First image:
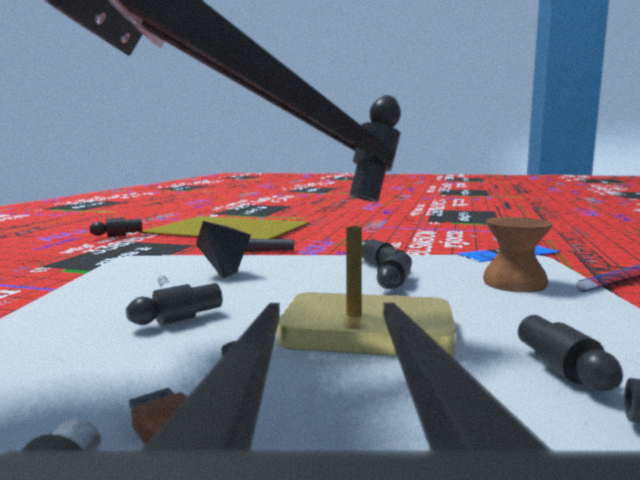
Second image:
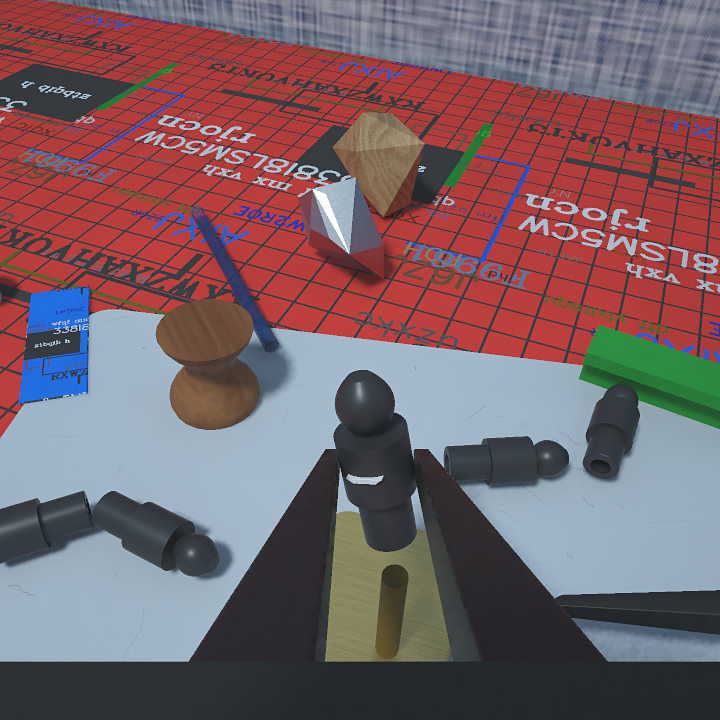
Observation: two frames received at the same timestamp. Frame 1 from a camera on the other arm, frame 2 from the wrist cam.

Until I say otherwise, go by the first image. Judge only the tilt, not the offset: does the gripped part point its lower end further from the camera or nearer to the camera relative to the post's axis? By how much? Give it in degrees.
Nearer, 15°
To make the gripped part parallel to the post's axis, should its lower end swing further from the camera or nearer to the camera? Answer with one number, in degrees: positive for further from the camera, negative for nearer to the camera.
15
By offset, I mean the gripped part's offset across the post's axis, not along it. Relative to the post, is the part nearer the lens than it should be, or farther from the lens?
Farther
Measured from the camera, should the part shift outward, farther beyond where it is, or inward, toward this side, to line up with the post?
Inward
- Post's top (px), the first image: (354, 227)
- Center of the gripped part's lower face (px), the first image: (363, 198)
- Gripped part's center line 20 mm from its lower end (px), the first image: (374, 156)
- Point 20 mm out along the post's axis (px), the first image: (354, 183)
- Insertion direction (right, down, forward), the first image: [0.01, 0.98, 0.20]
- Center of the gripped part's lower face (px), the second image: (391, 534)
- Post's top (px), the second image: (395, 576)
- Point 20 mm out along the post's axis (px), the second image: (399, 534)
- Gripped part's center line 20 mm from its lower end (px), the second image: (378, 472)
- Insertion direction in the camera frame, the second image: [-0.03, 0.73, 0.68]
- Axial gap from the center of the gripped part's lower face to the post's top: 12.9 mm
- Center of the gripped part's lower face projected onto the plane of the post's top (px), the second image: (388, 561)
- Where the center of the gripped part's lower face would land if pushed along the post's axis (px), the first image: (363, 226)
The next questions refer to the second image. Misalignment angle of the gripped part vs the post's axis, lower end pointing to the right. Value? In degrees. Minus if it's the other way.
14
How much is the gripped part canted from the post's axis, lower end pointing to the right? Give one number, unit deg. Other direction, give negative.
14
